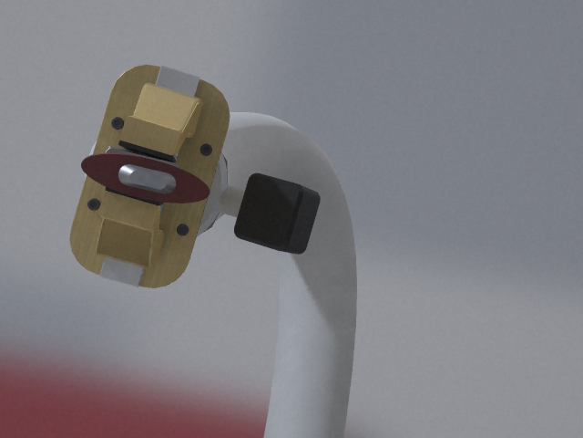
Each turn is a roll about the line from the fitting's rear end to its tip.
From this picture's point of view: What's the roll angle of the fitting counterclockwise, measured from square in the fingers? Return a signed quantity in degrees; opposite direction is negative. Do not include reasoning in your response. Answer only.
+3.3
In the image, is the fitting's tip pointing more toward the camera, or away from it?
toward
